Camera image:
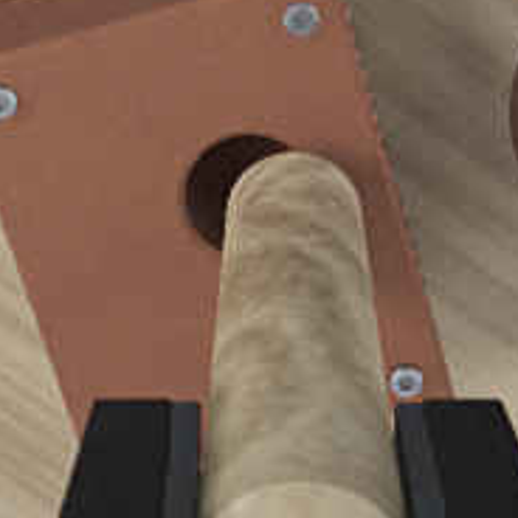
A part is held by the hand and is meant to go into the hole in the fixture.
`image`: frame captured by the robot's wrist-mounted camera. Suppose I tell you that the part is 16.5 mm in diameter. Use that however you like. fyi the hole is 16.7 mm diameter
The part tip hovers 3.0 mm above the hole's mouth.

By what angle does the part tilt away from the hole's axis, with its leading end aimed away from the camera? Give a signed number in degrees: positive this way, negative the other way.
1
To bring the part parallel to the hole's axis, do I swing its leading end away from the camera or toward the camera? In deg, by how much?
Toward, 1°
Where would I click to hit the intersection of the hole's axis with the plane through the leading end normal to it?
(249, 210)
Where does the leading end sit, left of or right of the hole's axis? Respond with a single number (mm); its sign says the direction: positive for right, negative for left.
5.5
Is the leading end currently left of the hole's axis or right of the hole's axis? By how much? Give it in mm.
Right, 5.5 mm
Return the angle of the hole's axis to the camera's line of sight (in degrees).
25°
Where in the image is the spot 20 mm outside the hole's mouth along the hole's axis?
(249, 276)
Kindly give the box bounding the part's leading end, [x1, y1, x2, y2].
[244, 162, 343, 255]
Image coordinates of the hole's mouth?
(249, 199)
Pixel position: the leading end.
(293, 209)
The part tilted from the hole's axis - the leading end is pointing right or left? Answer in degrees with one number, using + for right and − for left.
1
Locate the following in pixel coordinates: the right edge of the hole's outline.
(315, 197)
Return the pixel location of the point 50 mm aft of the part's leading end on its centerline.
(299, 448)
